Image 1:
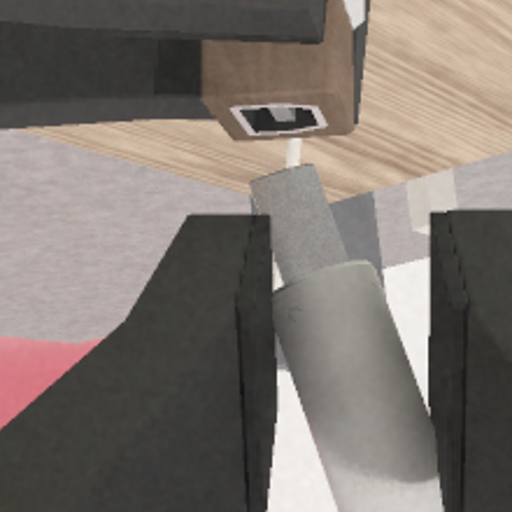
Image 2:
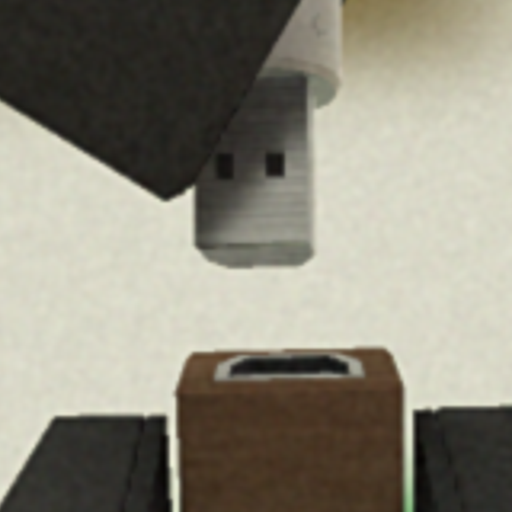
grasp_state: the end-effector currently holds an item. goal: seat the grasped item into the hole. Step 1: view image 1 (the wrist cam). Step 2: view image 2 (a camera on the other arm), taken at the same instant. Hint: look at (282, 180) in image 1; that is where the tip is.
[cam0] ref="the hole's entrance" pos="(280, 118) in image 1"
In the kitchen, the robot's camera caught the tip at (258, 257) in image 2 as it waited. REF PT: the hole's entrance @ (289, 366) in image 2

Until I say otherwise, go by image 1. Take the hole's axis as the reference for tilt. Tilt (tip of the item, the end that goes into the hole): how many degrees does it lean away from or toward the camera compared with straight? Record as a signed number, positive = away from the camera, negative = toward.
3°

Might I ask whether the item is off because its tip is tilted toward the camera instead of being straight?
No

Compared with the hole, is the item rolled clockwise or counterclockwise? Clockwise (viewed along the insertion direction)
Clockwise

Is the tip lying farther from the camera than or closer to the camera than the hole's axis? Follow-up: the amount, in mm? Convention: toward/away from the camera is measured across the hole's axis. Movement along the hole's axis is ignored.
Closer, 2 mm
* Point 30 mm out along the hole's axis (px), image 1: (282, 387)
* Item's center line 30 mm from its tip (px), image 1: (376, 442)
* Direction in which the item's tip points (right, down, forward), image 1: [-0.33, -0.91, 0.24]
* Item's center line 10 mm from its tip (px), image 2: (258, 120)
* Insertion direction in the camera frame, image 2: [0.02, 0.97, 0.23]
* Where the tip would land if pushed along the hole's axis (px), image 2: (261, 365)
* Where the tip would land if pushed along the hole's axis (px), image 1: (282, 112)

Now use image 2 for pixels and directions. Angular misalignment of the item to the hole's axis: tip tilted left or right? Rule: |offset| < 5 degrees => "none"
none
